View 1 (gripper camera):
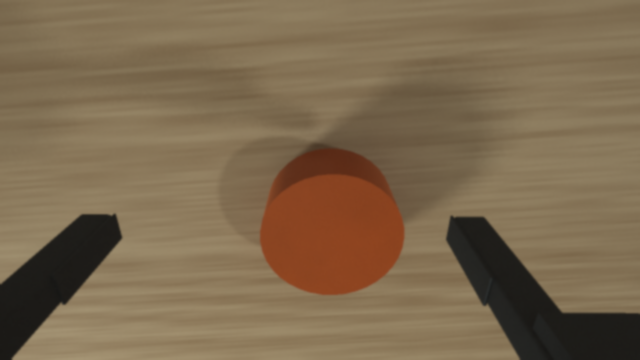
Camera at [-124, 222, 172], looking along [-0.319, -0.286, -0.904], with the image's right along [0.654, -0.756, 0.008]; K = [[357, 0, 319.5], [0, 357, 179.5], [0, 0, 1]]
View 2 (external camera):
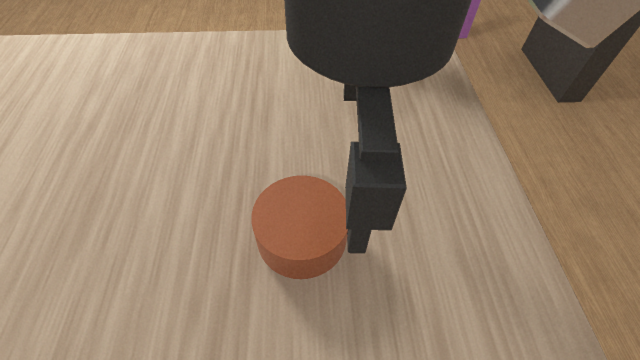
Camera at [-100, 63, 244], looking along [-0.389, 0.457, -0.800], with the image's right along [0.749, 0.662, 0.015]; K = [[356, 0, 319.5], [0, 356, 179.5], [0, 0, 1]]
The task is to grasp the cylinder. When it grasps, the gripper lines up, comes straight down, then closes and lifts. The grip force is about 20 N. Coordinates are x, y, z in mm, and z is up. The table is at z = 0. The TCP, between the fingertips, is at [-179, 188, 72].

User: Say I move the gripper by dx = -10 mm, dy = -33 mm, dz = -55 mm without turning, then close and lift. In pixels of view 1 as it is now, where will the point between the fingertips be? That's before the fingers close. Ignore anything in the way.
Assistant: [331, 216]

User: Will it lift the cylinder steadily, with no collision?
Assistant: Yes.
